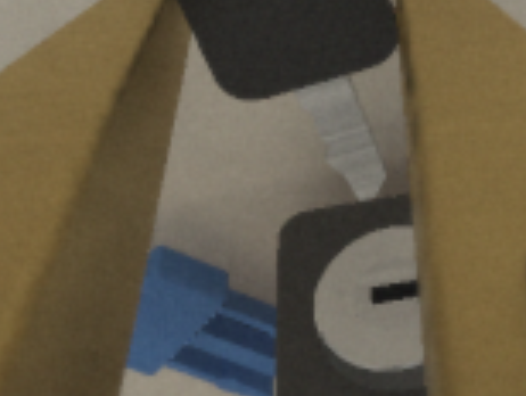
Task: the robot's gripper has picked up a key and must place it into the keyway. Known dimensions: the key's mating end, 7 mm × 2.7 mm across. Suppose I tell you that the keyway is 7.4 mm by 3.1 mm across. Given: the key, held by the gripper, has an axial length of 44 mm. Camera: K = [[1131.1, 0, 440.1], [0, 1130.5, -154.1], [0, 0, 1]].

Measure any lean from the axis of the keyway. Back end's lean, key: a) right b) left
b
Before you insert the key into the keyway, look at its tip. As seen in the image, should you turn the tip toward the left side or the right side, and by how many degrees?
The left side, 8 degrees
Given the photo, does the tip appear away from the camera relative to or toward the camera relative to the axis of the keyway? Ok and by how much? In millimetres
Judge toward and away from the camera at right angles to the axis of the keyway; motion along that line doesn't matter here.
Toward, 4 mm
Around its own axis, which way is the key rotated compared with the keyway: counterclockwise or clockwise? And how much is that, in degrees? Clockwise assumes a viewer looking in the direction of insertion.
Counterclockwise, 1°
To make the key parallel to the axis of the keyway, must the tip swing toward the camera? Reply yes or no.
No
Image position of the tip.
(367, 192)
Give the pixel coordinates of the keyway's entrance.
(395, 292)
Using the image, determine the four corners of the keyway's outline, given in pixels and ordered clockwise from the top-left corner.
(370, 287), (419, 279), (420, 296), (371, 305)
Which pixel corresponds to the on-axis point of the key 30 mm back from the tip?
(294, 17)
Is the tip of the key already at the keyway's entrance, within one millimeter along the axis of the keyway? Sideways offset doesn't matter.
No
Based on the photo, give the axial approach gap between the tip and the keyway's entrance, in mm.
27 mm
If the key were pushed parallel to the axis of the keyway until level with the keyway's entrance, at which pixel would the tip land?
(395, 314)
